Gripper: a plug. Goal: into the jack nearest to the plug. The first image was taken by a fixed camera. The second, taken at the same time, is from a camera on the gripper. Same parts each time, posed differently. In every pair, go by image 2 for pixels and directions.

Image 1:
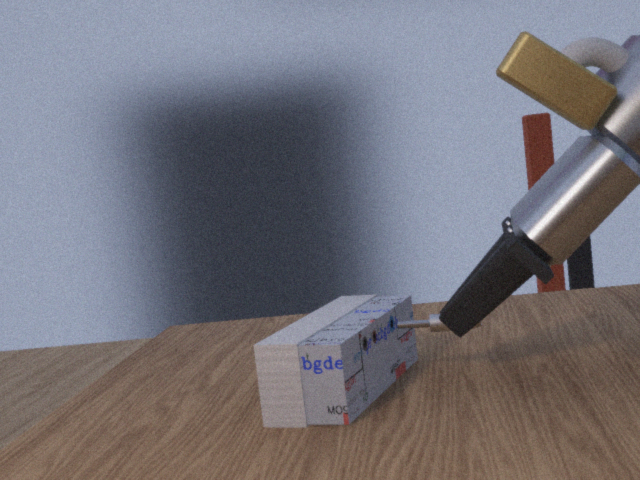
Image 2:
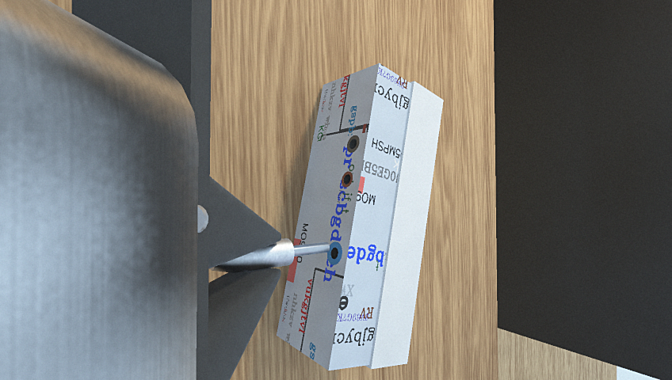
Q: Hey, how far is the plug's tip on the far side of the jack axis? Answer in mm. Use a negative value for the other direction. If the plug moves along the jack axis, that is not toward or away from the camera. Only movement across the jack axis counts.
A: +0.4

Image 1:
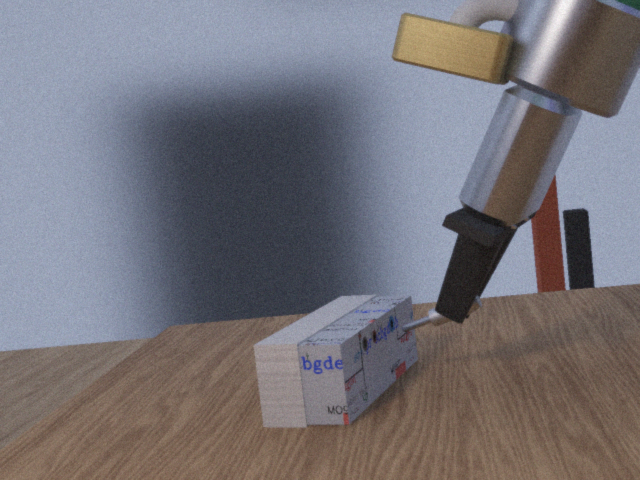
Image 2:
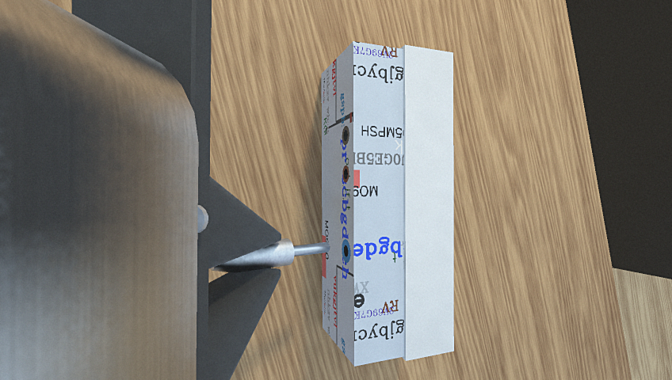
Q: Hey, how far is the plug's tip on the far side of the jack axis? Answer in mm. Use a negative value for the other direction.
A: +2.5
